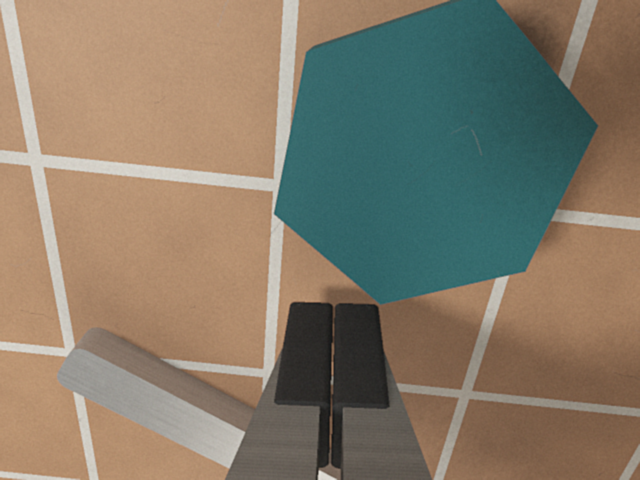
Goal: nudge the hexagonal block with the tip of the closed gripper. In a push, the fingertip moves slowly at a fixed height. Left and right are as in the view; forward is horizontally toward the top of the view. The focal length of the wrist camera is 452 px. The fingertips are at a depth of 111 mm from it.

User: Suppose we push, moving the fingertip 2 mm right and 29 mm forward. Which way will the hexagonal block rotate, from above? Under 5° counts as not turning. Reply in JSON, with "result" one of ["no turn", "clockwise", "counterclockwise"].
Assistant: {"result": "clockwise"}
